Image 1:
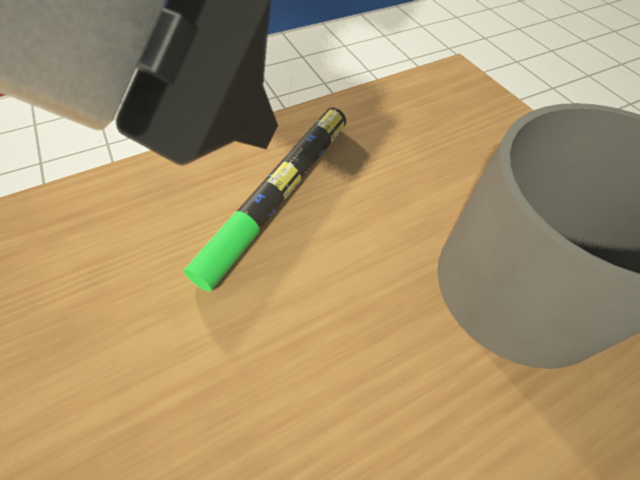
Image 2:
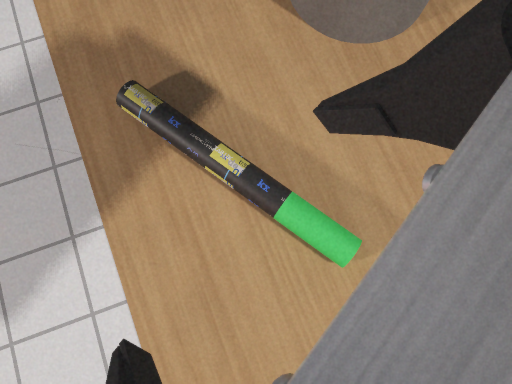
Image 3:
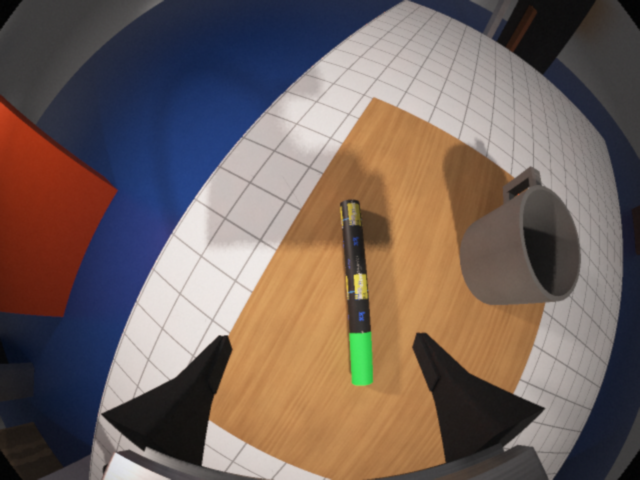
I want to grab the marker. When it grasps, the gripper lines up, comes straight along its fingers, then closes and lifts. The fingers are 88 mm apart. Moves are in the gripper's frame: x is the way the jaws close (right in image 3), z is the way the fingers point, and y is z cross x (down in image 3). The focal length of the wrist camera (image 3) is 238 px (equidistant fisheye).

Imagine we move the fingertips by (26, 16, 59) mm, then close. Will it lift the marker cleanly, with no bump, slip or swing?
No

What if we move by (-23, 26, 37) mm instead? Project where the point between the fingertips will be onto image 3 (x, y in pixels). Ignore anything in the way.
(287, 332)
